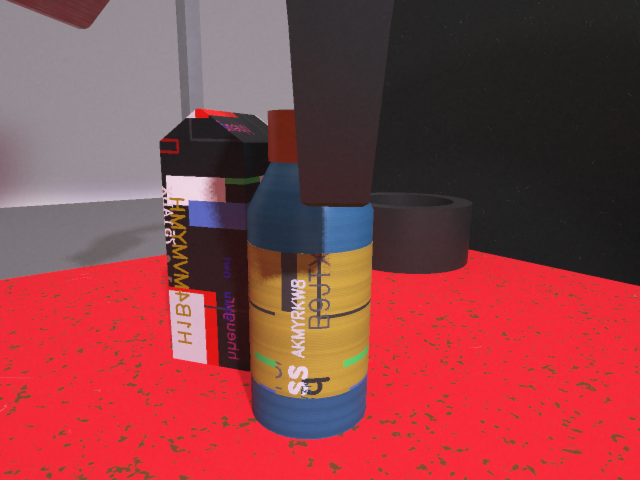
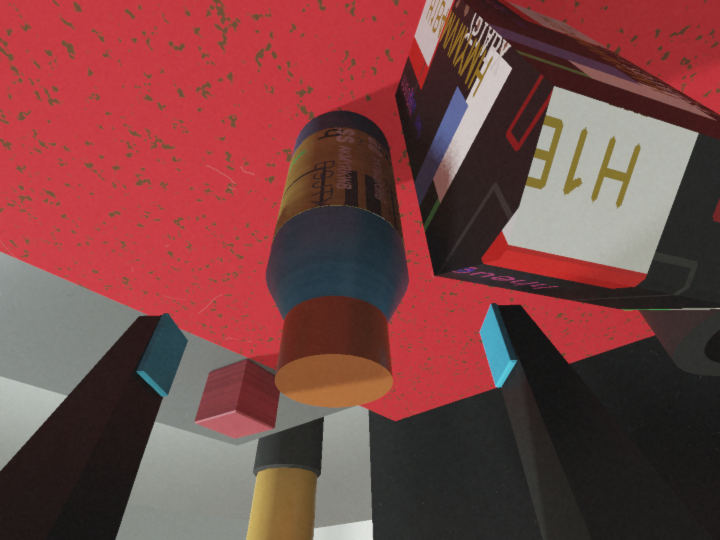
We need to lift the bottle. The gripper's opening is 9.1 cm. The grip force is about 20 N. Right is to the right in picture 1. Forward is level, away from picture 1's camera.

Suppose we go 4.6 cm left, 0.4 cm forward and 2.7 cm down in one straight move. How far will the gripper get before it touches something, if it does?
About 1.8 cm
